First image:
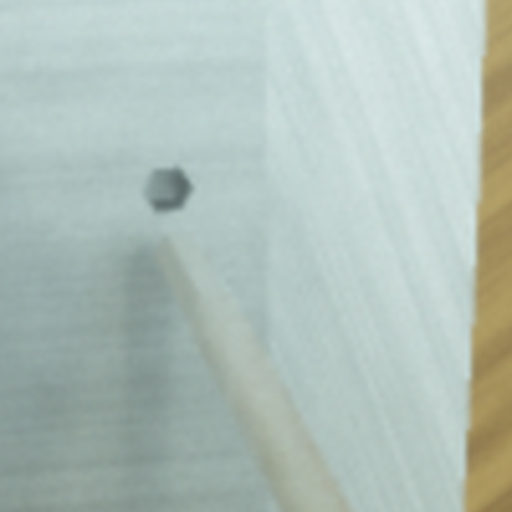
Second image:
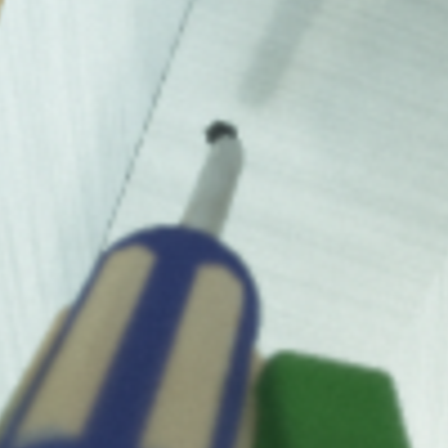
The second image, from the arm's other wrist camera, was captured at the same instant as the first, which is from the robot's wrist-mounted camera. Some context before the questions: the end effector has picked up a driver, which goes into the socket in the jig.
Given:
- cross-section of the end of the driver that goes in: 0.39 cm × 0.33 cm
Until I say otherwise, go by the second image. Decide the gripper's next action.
Swing the driver's tail end 3° right and 17° to the far side, pivoting on its tip. Shift the driver 0.9 mm left and 2.9 mm to the far side. Then push it straight in.
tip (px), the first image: (177,248)
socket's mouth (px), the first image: (167,189)
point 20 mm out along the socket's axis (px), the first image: (203,243)
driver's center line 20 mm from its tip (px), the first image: (252,390)
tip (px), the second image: (228,152)
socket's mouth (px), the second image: (221,135)
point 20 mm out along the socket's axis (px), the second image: (207,238)
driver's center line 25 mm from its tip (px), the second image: (202,223)
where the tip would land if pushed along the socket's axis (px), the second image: (233,113)
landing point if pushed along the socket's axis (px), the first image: (165,226)
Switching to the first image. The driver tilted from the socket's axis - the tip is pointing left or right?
left
